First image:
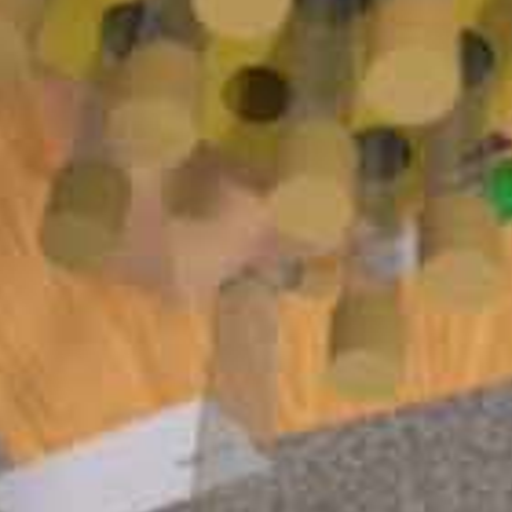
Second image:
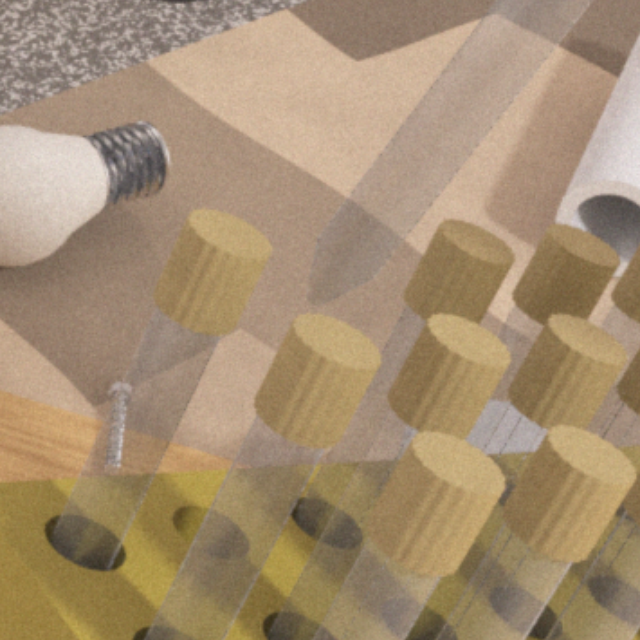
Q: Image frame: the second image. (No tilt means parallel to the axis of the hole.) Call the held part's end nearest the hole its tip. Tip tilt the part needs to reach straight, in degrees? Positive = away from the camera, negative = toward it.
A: -4°

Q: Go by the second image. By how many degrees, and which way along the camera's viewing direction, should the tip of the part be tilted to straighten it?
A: 4° toward the camera

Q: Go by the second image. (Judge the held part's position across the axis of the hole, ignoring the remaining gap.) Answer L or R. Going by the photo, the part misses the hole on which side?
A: L

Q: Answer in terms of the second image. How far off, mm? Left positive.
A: 1.6 mm

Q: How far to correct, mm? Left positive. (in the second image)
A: -1.6 mm

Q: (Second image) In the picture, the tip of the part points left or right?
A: left

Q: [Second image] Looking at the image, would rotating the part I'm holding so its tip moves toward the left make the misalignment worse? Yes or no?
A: Yes

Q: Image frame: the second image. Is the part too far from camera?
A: No

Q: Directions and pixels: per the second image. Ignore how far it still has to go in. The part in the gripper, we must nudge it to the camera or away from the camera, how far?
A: Away from the camera, 2.0 mm.
